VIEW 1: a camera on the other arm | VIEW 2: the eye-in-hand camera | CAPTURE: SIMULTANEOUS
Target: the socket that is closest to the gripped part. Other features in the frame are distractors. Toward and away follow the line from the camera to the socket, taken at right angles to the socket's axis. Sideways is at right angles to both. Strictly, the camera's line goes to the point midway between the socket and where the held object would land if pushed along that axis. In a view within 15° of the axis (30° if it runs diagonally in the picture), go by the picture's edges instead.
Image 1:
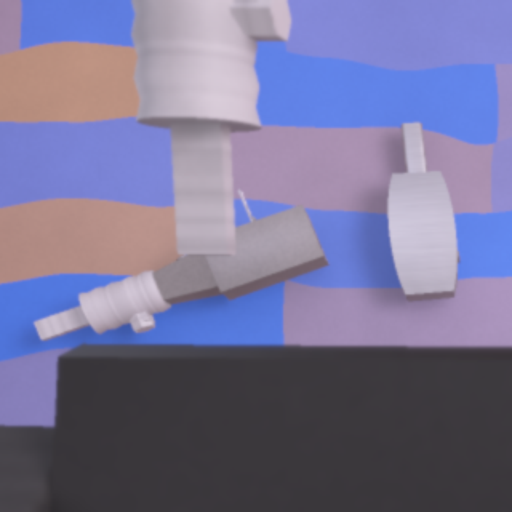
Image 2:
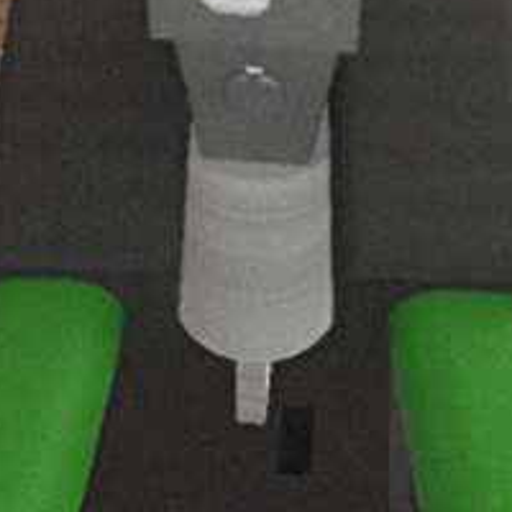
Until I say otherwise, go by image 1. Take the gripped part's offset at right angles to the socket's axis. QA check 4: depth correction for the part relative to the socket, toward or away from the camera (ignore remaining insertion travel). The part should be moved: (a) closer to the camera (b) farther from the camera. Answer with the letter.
a
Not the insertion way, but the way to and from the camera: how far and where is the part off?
1.9 mm too far from the camera
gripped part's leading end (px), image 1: (207, 254)
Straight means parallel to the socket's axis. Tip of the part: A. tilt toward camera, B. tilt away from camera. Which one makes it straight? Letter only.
A
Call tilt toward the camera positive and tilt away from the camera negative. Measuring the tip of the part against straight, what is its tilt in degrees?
-9.6°
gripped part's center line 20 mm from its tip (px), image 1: (195, 30)
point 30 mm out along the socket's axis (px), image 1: (231, 29)
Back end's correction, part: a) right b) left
a
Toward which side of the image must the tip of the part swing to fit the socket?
Left
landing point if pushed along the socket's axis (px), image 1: (203, 354)
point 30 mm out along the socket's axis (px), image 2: (216, 165)
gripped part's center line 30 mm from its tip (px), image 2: (260, 90)
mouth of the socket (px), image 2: (295, 439)
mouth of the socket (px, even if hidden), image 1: (220, 353)
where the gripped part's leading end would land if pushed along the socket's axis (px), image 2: (276, 467)
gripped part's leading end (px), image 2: (253, 393)
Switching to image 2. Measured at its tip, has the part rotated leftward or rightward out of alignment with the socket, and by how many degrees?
Leftward, 10.0°
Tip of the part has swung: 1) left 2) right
1
